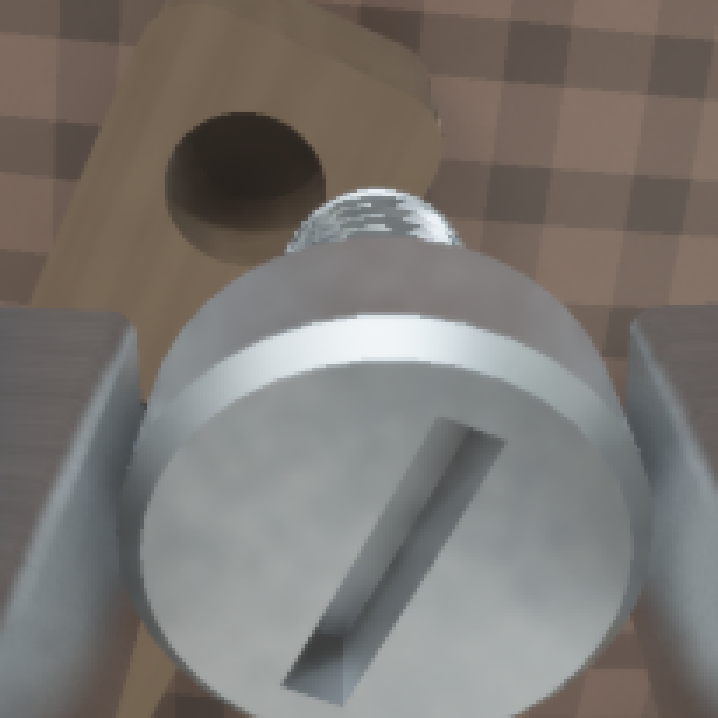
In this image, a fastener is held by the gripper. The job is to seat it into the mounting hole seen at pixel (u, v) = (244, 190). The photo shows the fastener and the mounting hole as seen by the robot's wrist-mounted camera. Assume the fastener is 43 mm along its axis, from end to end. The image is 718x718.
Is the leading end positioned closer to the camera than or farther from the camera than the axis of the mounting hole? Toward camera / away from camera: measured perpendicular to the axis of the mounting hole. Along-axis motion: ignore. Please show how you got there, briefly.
Leading end at (376, 270), mounting hole at (244, 190)
Gap along the axis ≈ 24.6 mm
Pushed straight in, it lands at (373, 177)
Its miss has a component of 27.9 px closer to the camera
Scale that way ≈ 9.02 px/mm
Offset = 27.9 / 9.02 = 3.1 mm
Answer: Closer
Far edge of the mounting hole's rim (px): (237, 265)
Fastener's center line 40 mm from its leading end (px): (386, 541)
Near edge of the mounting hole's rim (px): (252, 112)
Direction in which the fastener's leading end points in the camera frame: [-0.03, -0.22, 0.98]
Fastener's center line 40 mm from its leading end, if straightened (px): (386, 541)
